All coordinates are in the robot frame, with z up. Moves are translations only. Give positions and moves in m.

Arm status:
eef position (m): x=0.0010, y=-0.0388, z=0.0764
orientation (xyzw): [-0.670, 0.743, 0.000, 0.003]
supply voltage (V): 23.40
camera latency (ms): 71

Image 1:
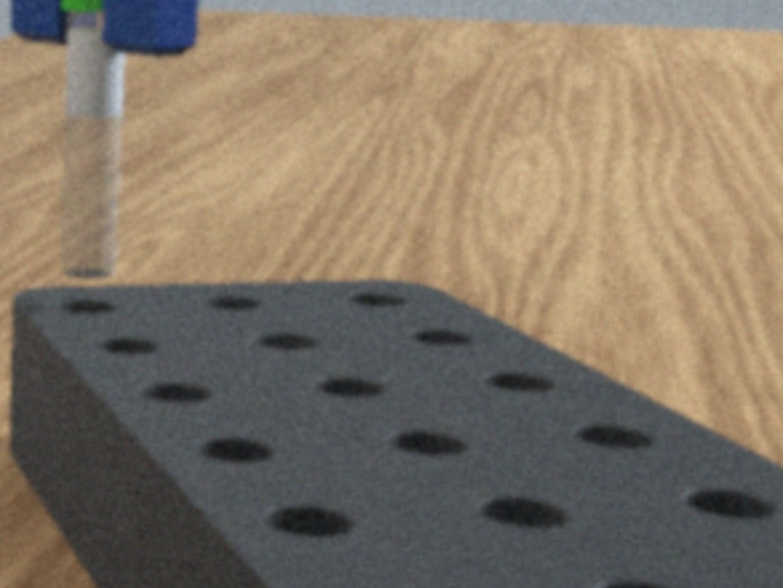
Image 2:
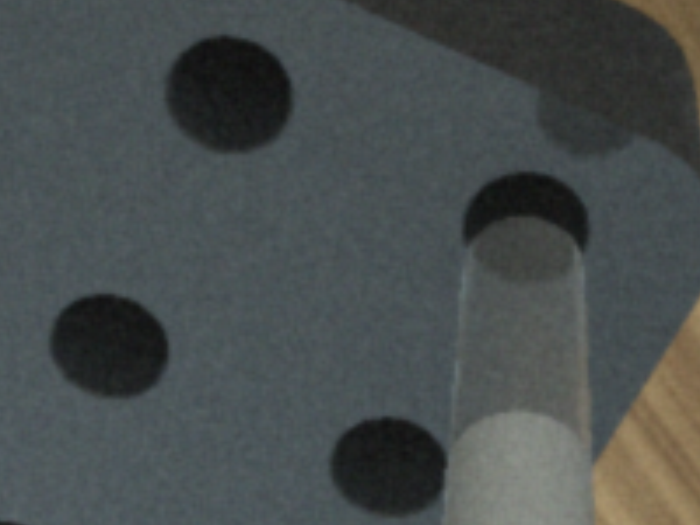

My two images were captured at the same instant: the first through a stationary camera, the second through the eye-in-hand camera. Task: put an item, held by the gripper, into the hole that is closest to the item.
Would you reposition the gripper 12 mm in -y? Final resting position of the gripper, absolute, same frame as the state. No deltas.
x=0.0010, y=-0.0508, z=0.0764

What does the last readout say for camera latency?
71 ms

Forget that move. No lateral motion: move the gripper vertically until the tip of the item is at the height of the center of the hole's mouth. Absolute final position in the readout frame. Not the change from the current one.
x=0.0010, y=-0.0388, z=0.0702
